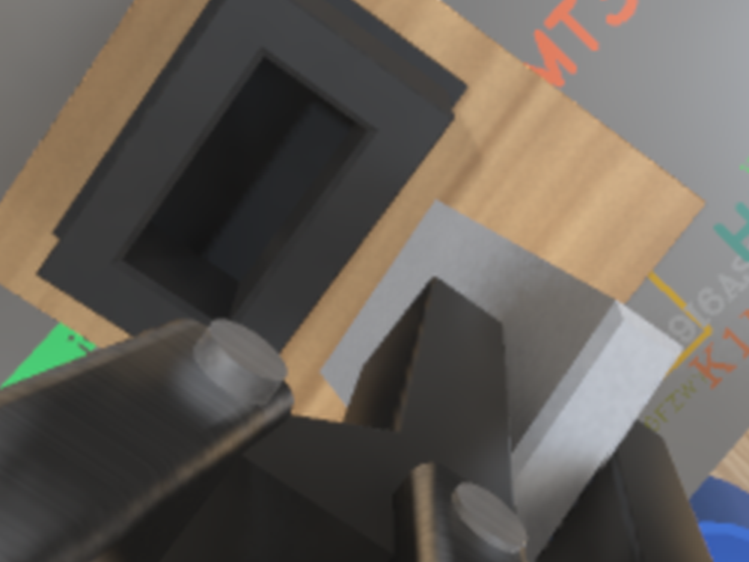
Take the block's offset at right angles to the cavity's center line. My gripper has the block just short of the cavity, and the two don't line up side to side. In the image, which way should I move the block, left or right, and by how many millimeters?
Left, 19.1 mm
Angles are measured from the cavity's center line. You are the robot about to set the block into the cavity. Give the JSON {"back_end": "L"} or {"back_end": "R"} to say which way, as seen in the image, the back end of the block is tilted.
{"back_end": "R"}
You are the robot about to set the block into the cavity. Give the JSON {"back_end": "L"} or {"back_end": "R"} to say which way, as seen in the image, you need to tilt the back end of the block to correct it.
{"back_end": "L"}
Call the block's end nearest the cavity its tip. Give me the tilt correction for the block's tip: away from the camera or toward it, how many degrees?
Toward the camera, 6°
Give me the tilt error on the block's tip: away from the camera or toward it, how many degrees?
Away from the camera, 6°
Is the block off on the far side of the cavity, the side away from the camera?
Yes
